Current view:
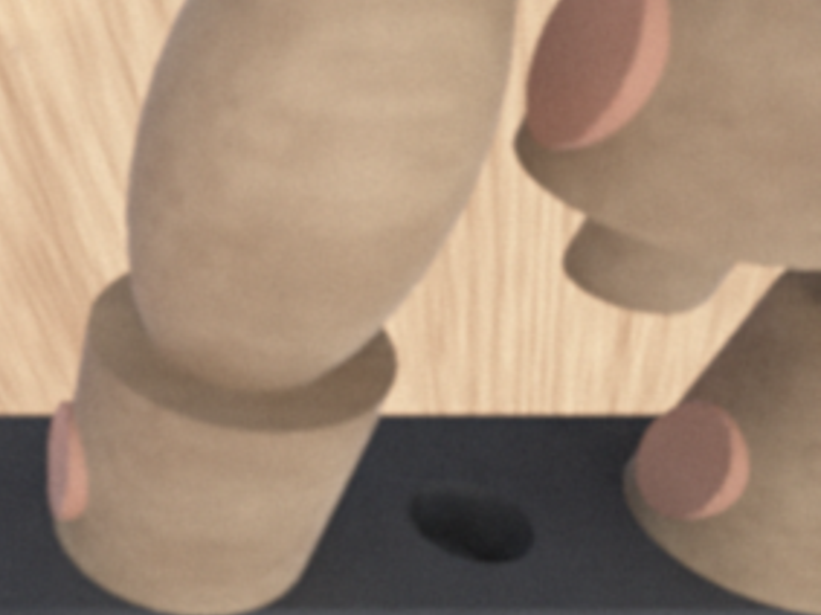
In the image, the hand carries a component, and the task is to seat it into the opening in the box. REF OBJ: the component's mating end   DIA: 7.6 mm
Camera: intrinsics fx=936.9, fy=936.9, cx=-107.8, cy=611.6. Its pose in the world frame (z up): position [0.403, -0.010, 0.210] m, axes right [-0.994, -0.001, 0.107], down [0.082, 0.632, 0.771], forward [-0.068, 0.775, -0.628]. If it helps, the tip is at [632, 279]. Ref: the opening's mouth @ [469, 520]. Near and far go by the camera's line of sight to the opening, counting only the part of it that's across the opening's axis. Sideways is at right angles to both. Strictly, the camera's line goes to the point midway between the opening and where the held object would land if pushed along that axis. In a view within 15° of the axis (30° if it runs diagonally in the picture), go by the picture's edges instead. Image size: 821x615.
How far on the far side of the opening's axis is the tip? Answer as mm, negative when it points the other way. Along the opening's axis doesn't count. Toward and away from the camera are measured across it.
0

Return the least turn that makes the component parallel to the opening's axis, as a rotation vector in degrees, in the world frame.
[0, 0, 0]

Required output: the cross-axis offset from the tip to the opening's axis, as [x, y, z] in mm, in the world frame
[-0.3, 0.0, -0.3]

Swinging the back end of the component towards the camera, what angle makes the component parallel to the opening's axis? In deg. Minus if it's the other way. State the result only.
0
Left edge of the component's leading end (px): [561, 255]
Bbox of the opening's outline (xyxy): [406, 480, 534, 563]
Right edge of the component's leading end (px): [707, 303]
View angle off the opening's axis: 53°
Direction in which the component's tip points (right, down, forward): [0.00, 0.63, 0.77]
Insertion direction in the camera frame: [0.00, 0.64, 0.77]
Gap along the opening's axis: 19 mm
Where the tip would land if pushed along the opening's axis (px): [468, 523]
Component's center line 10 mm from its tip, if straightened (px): [759, 88]
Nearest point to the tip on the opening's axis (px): [632, 275]
